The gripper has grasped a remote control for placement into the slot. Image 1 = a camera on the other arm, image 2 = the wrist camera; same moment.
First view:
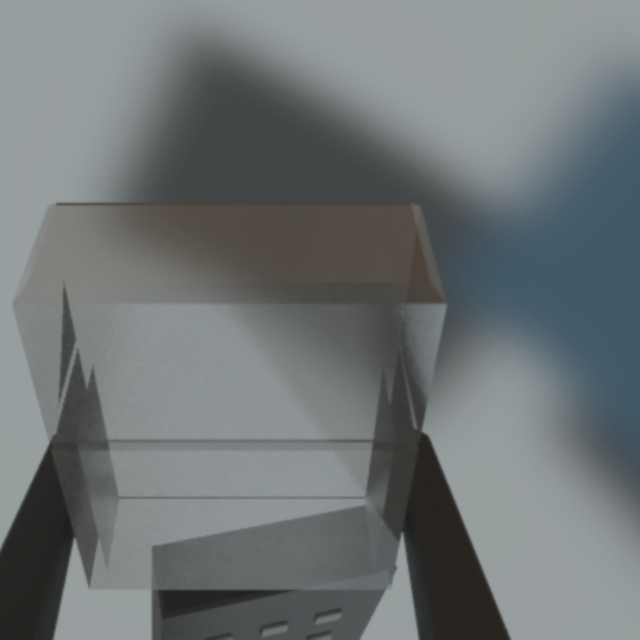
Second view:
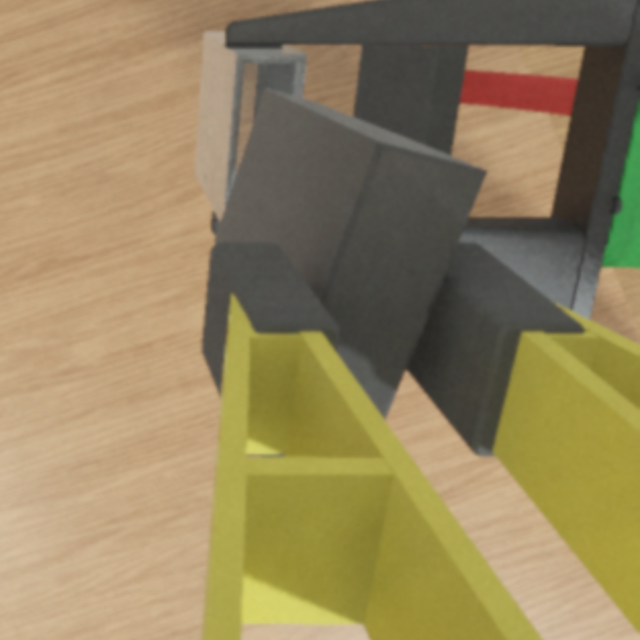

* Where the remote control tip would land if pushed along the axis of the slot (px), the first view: [276, 528]
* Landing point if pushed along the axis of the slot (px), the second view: [255, 164]
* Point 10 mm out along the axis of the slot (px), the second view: [271, 151]
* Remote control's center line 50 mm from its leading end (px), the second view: [284, 204]
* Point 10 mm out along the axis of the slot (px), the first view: [242, 567]
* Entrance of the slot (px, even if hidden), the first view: [241, 537]
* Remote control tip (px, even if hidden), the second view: [261, 172]
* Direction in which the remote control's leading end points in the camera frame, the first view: [0.10, -0.72, -0.68]

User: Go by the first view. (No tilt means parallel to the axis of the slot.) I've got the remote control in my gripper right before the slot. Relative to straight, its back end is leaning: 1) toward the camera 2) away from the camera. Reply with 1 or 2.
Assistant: 2
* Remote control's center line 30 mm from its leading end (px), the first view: [259, 617]
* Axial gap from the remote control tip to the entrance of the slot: 9 mm

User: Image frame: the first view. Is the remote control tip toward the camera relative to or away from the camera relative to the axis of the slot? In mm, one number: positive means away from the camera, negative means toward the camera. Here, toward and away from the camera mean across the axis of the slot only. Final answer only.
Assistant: 2

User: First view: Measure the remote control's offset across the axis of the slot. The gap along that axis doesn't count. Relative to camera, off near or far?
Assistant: Far

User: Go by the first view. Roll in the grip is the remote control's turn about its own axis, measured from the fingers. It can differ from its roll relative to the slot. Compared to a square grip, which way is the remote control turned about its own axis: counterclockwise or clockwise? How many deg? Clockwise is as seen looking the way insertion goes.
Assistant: Clockwise, 14.9°

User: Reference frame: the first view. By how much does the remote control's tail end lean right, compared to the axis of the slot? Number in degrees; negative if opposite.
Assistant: -5.7

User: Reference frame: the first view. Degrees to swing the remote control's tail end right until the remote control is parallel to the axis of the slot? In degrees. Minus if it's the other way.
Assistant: 5.7

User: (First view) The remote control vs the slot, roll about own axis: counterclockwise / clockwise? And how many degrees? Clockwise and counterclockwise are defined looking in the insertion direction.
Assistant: Clockwise, 14.1°
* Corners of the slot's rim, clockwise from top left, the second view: [245, 63], [296, 63], [281, 219], [232, 218]
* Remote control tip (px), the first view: [275, 555]
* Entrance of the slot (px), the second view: [263, 143]

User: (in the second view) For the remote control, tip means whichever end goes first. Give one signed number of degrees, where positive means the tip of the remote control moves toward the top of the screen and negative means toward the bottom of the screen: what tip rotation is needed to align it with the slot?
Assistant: 5.7

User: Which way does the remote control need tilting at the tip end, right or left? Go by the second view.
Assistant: Left

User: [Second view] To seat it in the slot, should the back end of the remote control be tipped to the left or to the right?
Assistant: right
